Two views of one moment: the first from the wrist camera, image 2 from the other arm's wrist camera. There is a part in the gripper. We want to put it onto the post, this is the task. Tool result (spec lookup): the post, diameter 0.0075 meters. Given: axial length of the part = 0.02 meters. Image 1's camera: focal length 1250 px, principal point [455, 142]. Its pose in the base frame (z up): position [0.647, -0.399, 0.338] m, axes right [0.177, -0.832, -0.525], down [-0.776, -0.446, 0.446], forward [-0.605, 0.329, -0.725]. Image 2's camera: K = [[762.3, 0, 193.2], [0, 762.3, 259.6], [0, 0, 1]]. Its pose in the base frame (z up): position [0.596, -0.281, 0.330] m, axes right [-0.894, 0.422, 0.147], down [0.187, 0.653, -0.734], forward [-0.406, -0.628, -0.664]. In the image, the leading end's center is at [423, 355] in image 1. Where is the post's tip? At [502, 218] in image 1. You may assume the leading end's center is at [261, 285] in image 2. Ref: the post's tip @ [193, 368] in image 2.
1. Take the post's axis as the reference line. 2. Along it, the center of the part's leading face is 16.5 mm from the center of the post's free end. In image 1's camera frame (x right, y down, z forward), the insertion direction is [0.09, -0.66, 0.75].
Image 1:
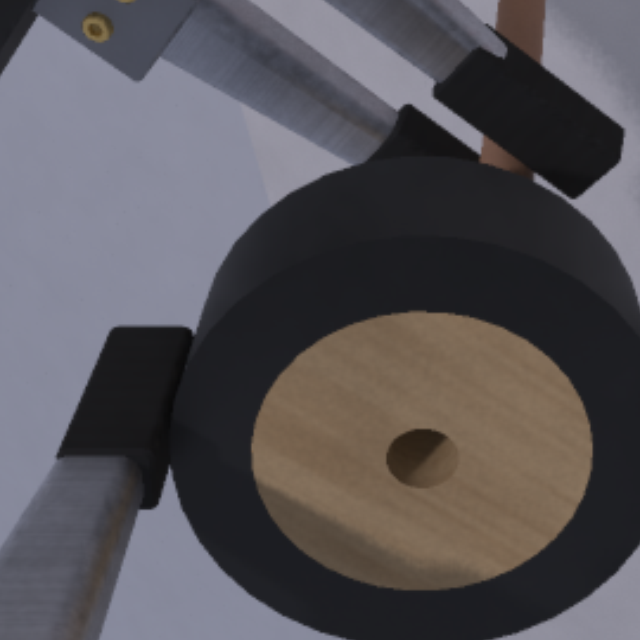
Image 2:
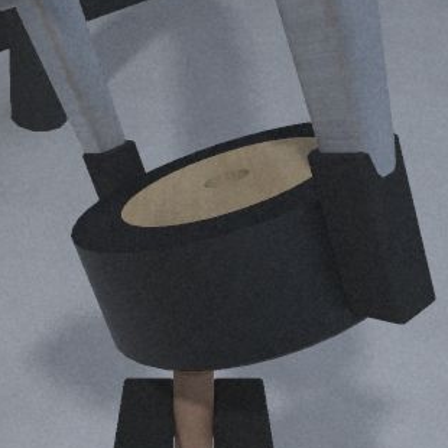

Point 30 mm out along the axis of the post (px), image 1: [485, 407]
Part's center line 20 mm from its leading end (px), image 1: [422, 456]
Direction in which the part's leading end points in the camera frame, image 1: [-0.02, -0.40, 0.92]
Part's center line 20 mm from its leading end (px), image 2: [227, 180]
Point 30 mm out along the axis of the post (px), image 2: [193, 208]
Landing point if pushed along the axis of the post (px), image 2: [258, 373]
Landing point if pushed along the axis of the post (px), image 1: [436, 258]

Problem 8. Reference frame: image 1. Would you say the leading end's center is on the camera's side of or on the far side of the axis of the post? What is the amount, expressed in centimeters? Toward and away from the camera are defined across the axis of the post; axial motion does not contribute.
Far side, 0.9 cm

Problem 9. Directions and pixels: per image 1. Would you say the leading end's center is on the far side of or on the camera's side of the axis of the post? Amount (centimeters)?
Far side, 0.9 cm

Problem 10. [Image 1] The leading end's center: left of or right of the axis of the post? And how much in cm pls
Left, 0.8 cm

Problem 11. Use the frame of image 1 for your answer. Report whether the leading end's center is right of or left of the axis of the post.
Left

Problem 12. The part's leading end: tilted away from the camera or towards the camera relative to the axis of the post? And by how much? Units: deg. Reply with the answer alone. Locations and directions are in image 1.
Away, 18°

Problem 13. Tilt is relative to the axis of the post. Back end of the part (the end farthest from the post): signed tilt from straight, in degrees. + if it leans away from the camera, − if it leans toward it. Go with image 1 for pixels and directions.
-18°

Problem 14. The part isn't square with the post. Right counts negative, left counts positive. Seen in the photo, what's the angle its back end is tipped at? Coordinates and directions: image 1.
-5°

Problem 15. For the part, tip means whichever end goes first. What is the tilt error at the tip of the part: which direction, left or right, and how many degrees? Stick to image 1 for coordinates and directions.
Left, 5°

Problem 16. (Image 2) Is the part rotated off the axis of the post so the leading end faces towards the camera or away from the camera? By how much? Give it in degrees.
Away, 6°

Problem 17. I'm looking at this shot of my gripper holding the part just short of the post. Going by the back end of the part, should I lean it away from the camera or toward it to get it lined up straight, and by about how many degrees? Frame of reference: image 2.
Away from the camera, 6°

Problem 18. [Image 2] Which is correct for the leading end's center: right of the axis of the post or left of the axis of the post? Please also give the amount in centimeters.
Right, 1.2 cm

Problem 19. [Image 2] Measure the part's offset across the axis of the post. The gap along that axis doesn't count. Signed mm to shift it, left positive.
12 mm
